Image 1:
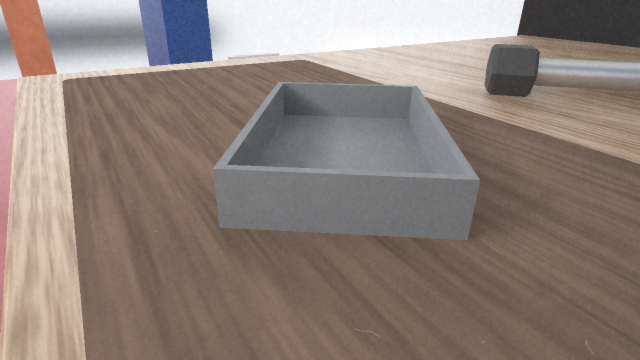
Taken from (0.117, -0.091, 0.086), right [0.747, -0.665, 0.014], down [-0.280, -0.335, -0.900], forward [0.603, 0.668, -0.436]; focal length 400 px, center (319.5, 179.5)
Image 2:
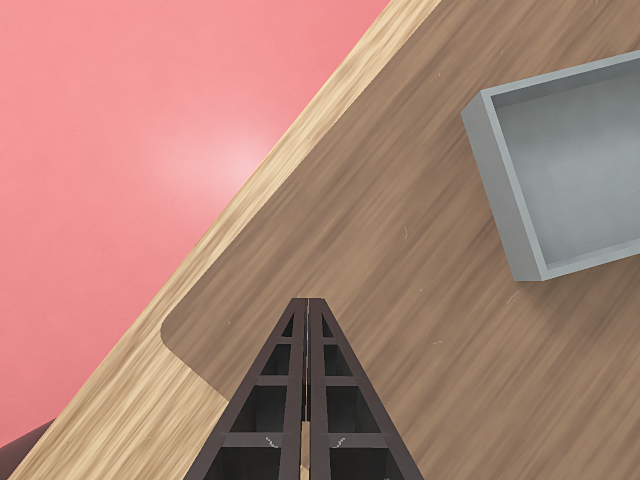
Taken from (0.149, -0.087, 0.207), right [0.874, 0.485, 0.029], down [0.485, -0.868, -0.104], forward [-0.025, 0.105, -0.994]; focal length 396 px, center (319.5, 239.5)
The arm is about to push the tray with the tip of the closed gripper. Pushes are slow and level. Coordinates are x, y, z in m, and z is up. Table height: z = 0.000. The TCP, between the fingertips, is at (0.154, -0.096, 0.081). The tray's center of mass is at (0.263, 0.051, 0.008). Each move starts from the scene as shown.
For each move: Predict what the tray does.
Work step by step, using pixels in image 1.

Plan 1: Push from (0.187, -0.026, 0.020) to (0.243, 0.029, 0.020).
Center of mass: (344, 146)
Path: (347, 243) to (348, 144)
Looking along the push, its line passes 0.002 m right of the center of mass.
That leaves almost no lever to turn it.
Answer: It slides along with almost no turn.

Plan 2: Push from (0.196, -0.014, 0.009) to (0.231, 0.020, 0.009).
Center of mass: (344, 146)
Path: (339, 246) to (342, 180)
The line of the push goes through the center of mass.
That leaves almost no lever to turn it.
Answer: It slides along with almost no turn.

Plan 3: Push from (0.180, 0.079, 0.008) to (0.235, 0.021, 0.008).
Center of mass: (344, 146)
Path: (174, 169) to (348, 178)
Looking along the push, its line passes 0.042 m right of the center of mass.
Pushing on the right turns it counterclockwise.
Answer: It slides, and turns counterclockwise by about 35° (seen from above).
